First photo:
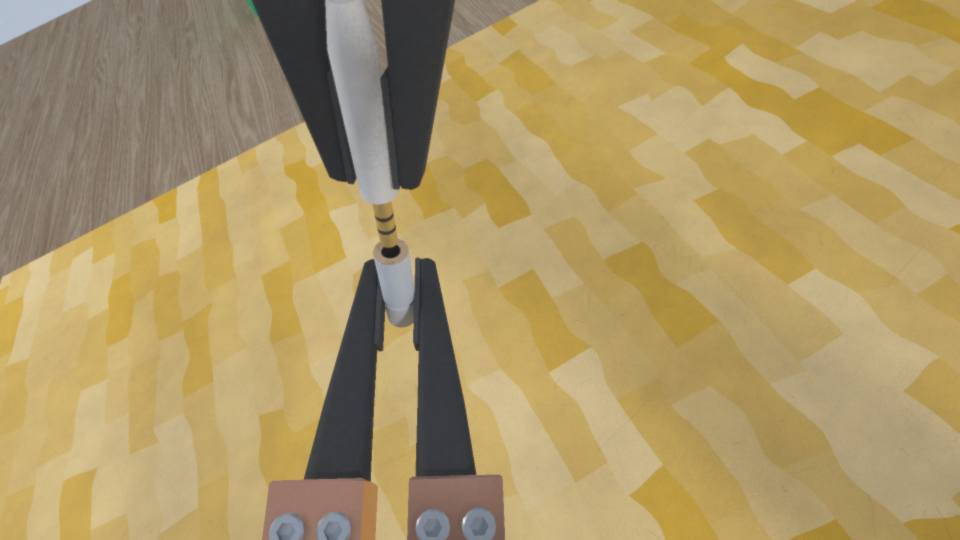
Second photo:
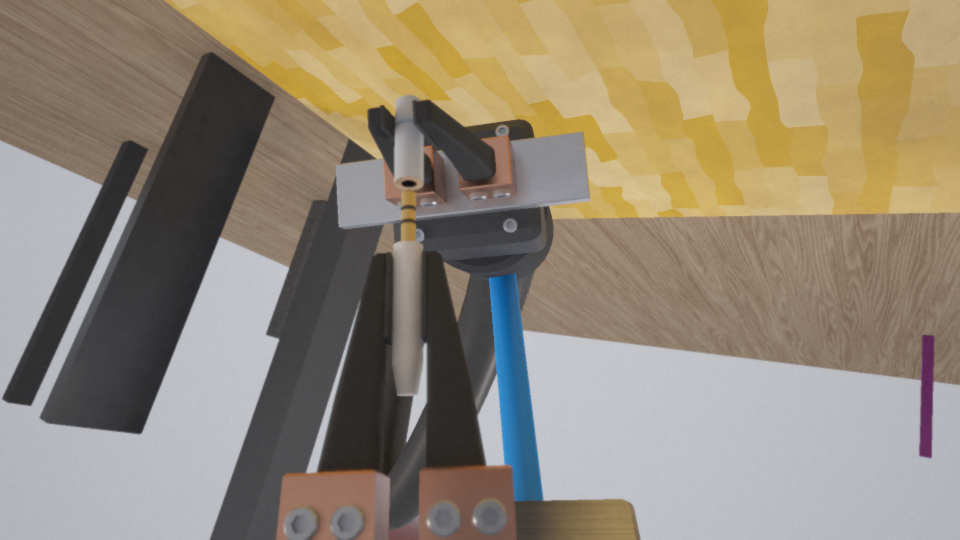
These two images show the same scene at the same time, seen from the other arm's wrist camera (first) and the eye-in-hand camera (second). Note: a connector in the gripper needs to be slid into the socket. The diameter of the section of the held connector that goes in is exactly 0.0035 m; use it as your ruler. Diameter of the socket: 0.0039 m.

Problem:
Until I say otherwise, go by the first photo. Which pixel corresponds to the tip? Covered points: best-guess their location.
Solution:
[389, 242]

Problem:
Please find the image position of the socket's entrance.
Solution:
[390, 251]

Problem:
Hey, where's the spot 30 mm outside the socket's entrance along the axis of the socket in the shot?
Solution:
[367, 127]

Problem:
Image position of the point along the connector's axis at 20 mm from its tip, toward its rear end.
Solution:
[374, 164]

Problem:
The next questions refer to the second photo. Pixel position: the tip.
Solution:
[408, 192]

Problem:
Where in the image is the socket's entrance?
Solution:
[408, 183]

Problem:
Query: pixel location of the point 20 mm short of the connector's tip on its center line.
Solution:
[408, 270]

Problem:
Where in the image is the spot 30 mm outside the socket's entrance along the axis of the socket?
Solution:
[408, 302]

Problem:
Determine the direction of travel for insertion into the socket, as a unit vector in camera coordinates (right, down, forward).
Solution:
[-0.04, -0.95, 0.32]

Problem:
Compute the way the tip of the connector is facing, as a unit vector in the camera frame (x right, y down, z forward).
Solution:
[-0.04, -0.95, 0.32]

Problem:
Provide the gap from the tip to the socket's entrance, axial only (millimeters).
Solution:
2.4

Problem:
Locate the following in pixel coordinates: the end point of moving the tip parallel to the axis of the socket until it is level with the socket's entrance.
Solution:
[408, 183]

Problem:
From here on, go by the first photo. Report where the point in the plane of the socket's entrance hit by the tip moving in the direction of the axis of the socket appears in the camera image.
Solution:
[390, 250]

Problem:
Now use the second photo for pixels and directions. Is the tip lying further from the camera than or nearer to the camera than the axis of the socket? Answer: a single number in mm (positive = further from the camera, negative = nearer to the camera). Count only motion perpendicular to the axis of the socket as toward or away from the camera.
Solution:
-0.1

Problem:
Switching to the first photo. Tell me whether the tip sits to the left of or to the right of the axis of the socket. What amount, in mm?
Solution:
0.0 mm

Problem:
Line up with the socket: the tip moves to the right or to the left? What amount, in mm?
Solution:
0.0 mm
